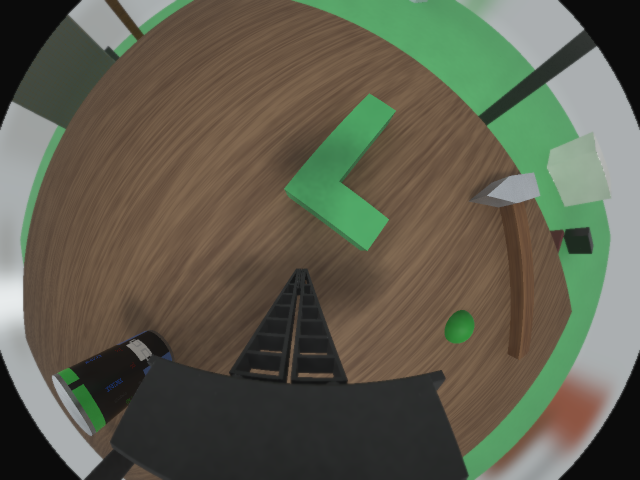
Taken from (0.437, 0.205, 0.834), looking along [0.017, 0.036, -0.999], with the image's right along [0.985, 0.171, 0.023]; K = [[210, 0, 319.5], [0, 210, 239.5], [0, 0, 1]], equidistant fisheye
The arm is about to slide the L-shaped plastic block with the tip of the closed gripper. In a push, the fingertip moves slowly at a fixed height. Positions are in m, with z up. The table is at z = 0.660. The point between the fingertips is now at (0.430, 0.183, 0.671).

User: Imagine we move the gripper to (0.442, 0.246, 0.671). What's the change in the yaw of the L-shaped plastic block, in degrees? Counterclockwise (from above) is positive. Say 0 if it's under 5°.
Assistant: 0
